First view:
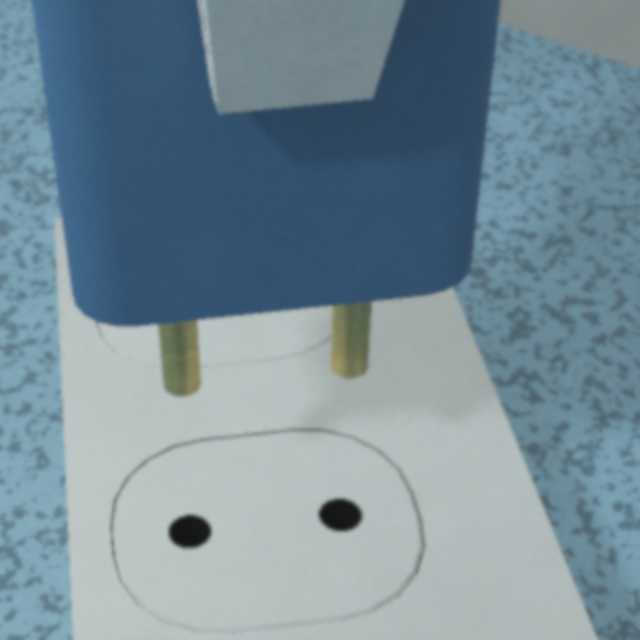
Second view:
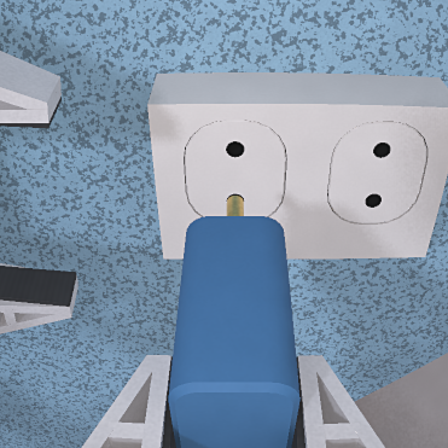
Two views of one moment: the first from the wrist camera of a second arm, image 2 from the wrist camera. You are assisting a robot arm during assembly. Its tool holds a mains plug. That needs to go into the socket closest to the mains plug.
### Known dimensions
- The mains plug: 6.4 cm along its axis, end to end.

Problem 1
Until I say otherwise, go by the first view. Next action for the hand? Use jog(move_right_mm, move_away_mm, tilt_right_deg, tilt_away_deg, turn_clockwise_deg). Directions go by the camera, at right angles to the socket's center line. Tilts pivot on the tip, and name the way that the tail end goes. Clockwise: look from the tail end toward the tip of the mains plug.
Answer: jog(-0.4, 0.0, 0, 0, 0)
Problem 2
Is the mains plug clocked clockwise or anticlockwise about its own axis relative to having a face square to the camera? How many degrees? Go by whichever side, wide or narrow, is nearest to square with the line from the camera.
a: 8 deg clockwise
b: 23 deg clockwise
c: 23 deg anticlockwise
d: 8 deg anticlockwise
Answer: d
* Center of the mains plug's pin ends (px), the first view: (266, 377)
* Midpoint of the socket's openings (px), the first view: (265, 523)
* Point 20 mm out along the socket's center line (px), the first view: (263, 410)
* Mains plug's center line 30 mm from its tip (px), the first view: (262, 158)
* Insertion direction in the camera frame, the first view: [0.06, 0.78, 0.63]
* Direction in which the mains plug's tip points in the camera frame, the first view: [0.06, 0.78, 0.63]
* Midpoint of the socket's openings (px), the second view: (235, 176)
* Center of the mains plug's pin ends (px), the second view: (235, 229)
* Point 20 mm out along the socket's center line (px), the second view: (235, 216)
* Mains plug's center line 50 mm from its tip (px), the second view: (234, 385)
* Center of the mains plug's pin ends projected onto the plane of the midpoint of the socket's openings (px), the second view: (235, 176)
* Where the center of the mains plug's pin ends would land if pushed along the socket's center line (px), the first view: (268, 523)
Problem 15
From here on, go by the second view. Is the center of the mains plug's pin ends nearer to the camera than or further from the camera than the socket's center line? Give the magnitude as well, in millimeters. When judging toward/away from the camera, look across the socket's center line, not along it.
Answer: Further, 0.3 mm
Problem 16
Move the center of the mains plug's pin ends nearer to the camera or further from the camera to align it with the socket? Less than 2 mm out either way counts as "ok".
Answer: ok
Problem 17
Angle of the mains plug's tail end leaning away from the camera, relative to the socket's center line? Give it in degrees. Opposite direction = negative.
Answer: 0
